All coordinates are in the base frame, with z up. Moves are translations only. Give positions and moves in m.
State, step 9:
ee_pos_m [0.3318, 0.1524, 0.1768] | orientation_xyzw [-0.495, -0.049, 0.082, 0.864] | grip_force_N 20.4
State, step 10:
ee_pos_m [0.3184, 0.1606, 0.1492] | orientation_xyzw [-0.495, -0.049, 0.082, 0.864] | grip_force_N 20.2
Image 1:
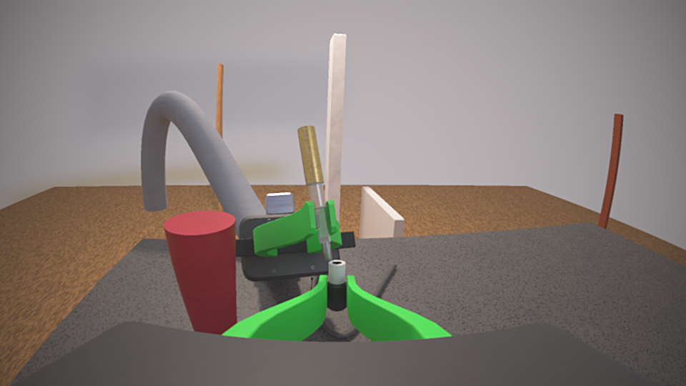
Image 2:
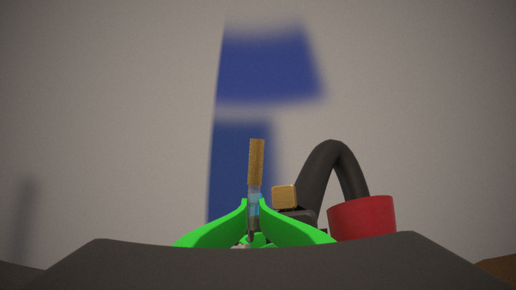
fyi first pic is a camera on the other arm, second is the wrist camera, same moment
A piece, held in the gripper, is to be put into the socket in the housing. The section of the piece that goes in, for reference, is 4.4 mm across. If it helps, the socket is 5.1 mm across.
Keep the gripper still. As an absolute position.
[0.3184, 0.1606, 0.1492]
